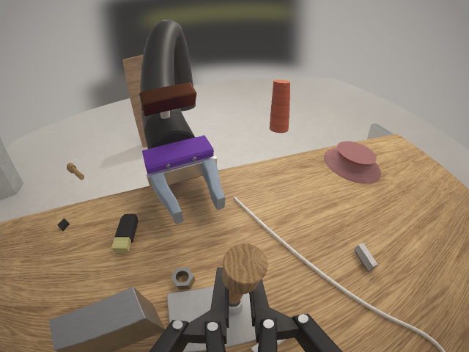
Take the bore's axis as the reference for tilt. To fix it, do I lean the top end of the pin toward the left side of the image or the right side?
Left side
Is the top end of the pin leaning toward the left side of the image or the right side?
Right side
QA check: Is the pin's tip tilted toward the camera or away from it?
The tip is tilted 8.7° away from the camera.
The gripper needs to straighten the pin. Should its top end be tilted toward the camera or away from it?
away
